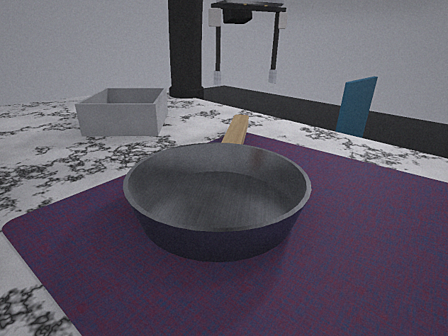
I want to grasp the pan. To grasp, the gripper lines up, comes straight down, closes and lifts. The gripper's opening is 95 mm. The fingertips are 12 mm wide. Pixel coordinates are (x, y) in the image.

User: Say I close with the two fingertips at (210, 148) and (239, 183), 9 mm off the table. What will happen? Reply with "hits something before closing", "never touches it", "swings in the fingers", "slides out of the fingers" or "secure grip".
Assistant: swings in the fingers
